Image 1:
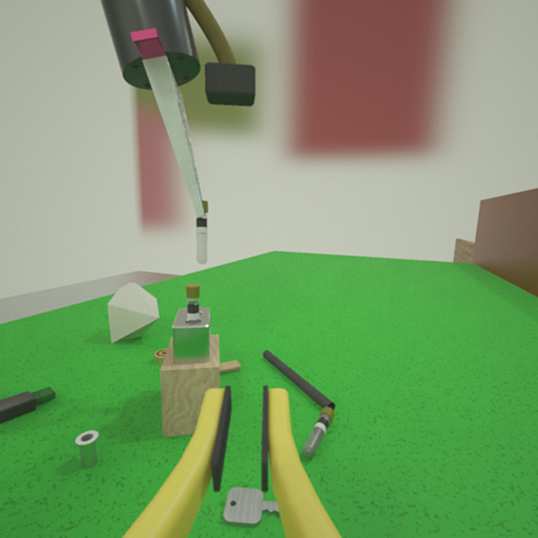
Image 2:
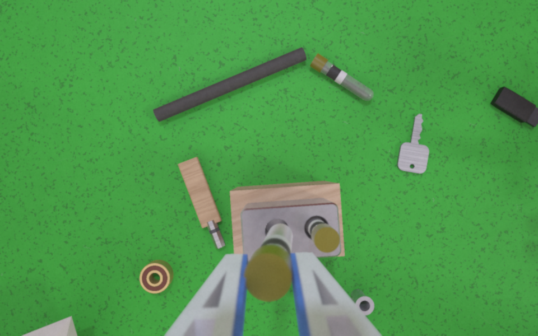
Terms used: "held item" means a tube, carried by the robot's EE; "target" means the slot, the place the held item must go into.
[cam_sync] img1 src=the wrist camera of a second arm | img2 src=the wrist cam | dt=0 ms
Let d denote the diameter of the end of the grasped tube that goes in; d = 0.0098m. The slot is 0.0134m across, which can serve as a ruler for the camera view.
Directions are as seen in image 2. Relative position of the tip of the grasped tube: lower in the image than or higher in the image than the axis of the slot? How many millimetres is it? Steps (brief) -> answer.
Tip at (281, 233), slot at (277, 230)
Gap along the axis ≈ 46.5 mm
Pushed straight in, it lands at (277, 217)
Its miss has a component of 13.1 px up in the image
Scale that way ≈ 1.83 px/mm
Offset = 13.1 / 1.83 = 7.2 mm
=> Higher, 7.2 mm
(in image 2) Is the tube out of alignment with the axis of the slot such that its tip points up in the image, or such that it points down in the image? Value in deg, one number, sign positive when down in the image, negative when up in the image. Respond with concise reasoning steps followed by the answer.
Tip at (281, 233)
50 mm back along its center line: (269, 269)
If it were straight, that would be at (289, 269)
The difference has a component of 0.9 px down in the image
At about 3.83 px/mm, that's 0.9 / 3.83 = 0.2 mm
Its back end leans asin(0.2 / 50) = 0° that way
=> 0
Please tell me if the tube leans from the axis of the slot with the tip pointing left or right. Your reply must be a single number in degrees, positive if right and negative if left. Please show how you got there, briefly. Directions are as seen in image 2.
Tip at (281, 233)
50 mm back along its center line: (269, 269)
If it were straight, that would be at (289, 269)
The difference has a component of 19.2 px left
At about 3.82 px/mm, that's 19.2 / 3.82 = 5.0 mm
Its back end leans asin(5.0 / 50) = 6° that way, so its tip points right
=> 6
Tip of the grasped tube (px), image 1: (202, 264)
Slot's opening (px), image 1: (195, 313)
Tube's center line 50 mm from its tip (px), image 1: (201, 208)
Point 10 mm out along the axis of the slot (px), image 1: (194, 303)
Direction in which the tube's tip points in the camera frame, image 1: [-0.01, 1.00, 0.07]
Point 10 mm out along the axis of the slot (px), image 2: (277, 234)
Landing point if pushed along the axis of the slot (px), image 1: (202, 313)
